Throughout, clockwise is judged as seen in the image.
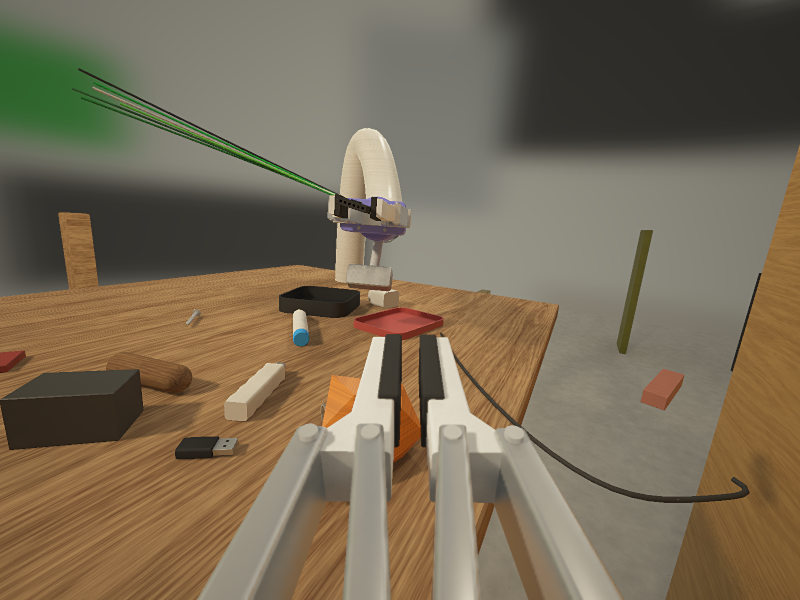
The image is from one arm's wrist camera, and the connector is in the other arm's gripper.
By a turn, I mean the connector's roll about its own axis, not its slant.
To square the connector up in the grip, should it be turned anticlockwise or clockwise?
anticlockwise
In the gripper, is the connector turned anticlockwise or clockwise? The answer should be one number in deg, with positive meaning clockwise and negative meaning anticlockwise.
14
